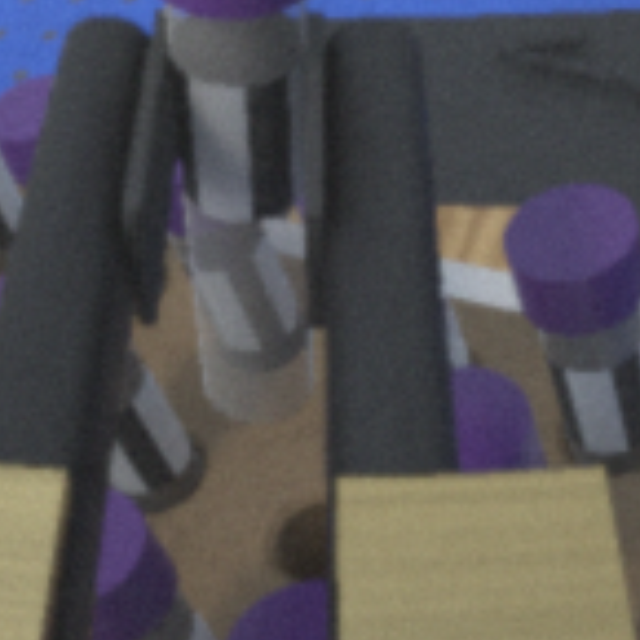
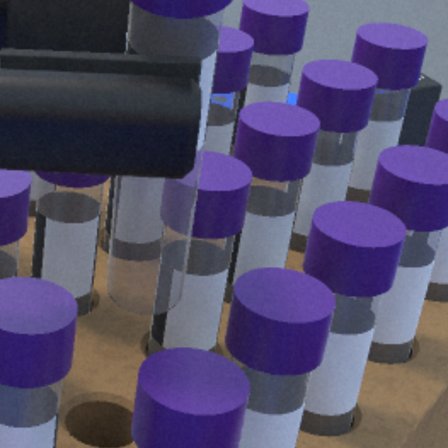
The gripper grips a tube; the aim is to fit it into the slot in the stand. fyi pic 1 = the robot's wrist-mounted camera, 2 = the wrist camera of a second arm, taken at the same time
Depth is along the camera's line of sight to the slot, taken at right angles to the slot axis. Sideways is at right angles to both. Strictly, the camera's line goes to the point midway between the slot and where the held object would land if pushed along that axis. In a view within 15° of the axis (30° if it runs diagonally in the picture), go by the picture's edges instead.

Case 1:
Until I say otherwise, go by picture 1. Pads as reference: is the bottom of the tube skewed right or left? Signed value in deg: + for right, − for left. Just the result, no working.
0
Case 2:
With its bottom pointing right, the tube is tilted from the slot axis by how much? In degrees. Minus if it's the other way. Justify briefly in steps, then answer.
Bottom at [259, 385]
50 mm back along its center line: [243, 145]
If it were straight, that would be at [144, 143]
The difference has a component of 87.9 px right
At about 7.92 px/mm, that's 87.9 / 7.92 = 11.1 mm
Its rear end leans asin(11.1 / 50) = 13° that way, so its bottom points left
Final answer: -13
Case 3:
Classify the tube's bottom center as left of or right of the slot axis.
right
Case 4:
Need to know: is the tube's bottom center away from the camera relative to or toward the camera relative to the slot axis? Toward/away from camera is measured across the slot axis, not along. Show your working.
Picture 1: bottom at [259, 385], slot at [323, 537]
Picture 2: bottom at [144, 289], slot at [103, 419]
Let g be the gap along the axis, d the offset away from picture 1's camera, and s the offset to the right in picture 1
s ≈ 2.2 mm
In picture 1 it looks 25.0 mm out along the axis: 0.59 g + 0.81 d - 0.01 s = 25.0
In picture 2 it looks 5.3 mm across the axis (right is positive): 0.9 d + 0.43 s = 5.3
Solving: g = 35.8 mm, d = 4.8 mm
Final answer: away
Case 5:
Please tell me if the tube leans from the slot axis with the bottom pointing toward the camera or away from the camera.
away
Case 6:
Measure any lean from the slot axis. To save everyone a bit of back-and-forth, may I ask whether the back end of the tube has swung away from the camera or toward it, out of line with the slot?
Toward
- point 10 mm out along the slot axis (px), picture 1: [306, 505]
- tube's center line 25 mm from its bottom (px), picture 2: [154, 205]
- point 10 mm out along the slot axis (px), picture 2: [107, 384]
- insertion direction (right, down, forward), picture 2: [-0.03, 0.85, 0.52]
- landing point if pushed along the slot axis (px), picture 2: [126, 422]
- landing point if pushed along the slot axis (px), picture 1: [324, 511]
